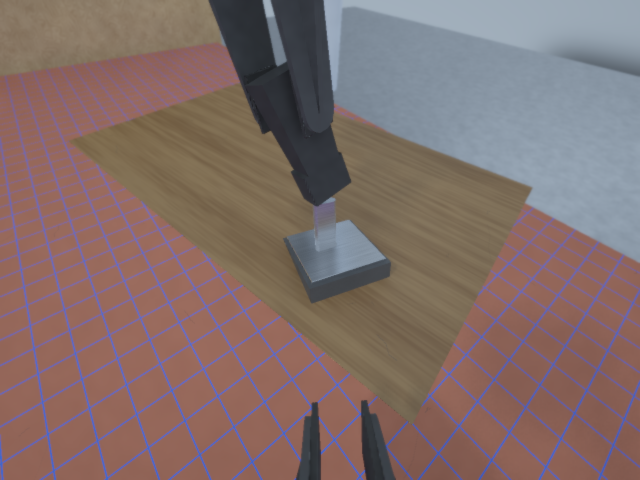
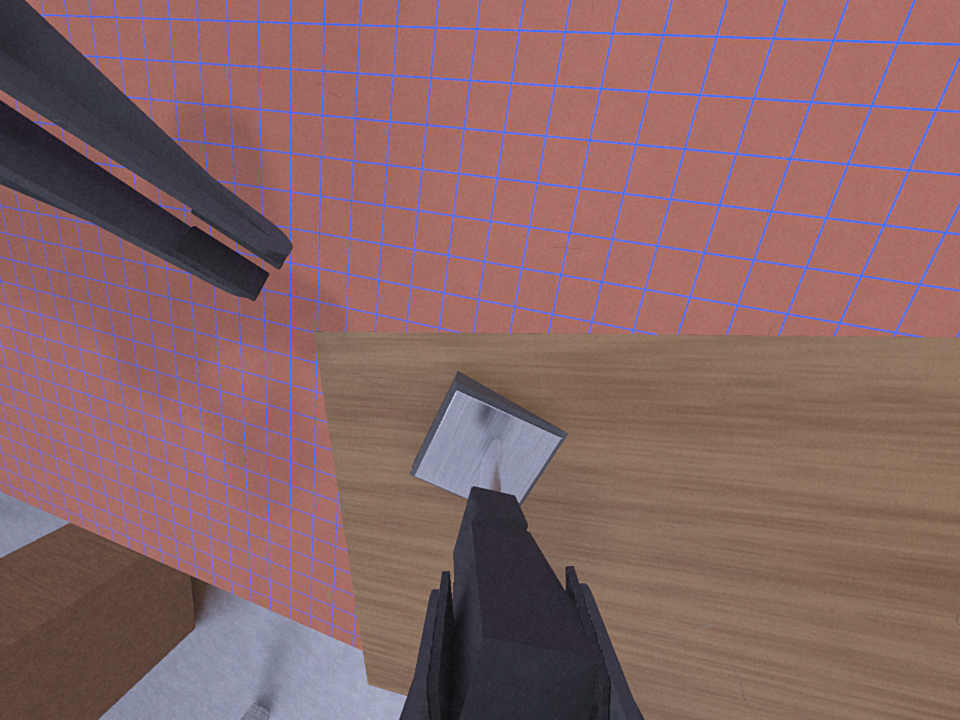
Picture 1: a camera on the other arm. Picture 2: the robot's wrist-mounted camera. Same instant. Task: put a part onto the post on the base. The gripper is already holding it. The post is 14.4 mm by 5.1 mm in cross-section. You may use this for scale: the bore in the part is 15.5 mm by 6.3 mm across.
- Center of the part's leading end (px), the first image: x=327, y=190
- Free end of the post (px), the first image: x=323, y=201
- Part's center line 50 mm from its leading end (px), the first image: x=290, y=104
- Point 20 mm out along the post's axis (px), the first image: x=322, y=168
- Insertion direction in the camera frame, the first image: [0.05, 0.80, 0.60]
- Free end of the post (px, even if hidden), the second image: x=488, y=506
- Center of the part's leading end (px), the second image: x=484, y=525
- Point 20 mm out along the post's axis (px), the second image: x=484, y=553
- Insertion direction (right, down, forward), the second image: [0.08, -0.35, 0.93]
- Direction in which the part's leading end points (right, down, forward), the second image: [-0.10, -0.08, 0.99]
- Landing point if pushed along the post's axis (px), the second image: x=485, y=511
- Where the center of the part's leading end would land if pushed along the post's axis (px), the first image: x=327, y=200

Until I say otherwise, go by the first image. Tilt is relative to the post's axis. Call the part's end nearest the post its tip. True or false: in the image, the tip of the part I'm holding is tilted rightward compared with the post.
True

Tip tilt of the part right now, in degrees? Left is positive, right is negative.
-18°

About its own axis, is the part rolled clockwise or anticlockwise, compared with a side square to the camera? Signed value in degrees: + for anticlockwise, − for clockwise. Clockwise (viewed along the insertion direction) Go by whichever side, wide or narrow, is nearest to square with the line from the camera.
22

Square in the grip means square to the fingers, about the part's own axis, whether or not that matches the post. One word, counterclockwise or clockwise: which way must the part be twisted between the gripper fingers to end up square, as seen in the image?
counterclockwise

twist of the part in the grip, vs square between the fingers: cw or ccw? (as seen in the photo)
cw

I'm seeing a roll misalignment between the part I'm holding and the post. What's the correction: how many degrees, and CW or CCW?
9° CW

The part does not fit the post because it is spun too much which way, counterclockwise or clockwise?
counterclockwise

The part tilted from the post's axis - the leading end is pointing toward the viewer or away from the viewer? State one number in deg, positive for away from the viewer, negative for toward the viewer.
5

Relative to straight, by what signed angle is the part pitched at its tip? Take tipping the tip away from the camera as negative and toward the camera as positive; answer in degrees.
-5°
